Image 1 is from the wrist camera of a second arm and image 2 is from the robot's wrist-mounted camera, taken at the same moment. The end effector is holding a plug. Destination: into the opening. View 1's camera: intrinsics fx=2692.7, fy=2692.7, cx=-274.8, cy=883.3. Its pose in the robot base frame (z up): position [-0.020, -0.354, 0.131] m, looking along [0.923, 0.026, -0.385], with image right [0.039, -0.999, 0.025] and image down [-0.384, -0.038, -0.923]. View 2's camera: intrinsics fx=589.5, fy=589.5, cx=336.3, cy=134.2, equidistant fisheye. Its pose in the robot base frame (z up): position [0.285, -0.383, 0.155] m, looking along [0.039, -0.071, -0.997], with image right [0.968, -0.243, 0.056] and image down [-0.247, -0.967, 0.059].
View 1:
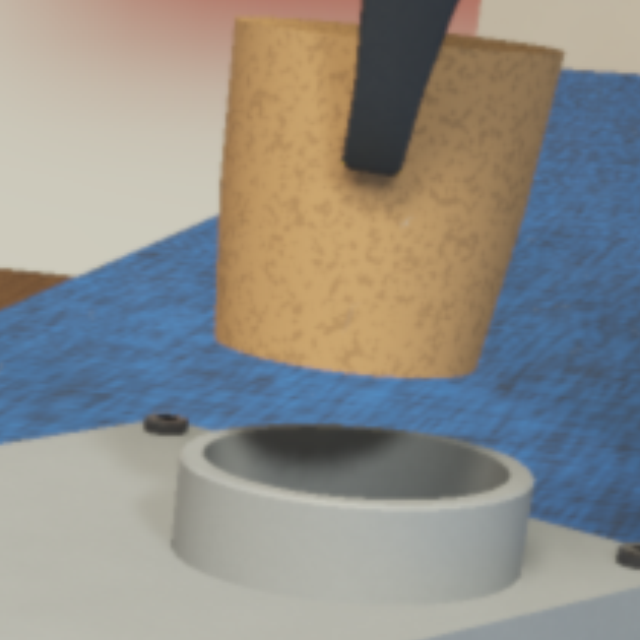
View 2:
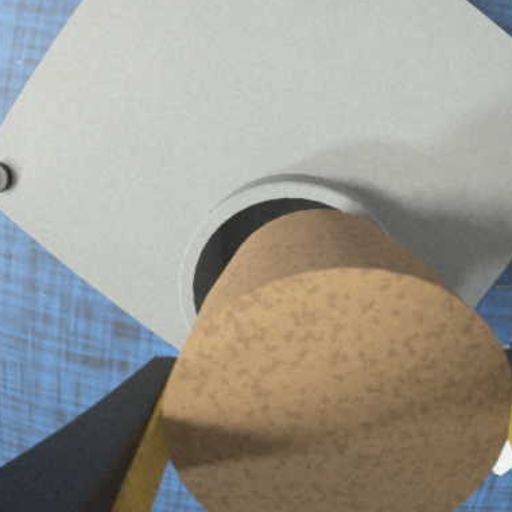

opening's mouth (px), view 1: [355, 461]
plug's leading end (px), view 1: [344, 351]
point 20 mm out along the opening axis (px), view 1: [376, 279]
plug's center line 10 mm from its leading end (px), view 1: [359, 260]
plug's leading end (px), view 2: [318, 302]
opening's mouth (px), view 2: [291, 295]
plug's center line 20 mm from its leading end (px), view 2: [330, 367]
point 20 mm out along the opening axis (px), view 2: [288, 343]
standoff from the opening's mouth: 11.2 mm
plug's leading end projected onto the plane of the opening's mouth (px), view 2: [317, 279]
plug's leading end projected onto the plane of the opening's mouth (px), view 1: [332, 451]

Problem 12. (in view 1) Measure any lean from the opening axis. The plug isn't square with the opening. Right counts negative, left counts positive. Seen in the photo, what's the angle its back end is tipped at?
-3°

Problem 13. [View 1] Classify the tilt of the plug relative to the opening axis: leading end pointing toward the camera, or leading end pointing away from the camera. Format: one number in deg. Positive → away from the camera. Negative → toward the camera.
-2

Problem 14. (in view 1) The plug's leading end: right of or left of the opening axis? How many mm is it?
left, 2.5 mm

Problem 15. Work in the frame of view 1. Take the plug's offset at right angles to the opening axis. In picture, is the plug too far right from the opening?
No

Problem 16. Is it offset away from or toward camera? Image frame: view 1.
Away

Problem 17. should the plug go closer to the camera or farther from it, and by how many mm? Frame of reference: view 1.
closer to the camera, 4.4 mm

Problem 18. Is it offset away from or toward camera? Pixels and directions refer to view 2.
Toward

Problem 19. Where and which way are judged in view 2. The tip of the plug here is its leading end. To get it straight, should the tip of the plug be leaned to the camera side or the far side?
Lean it 3° to the far side.
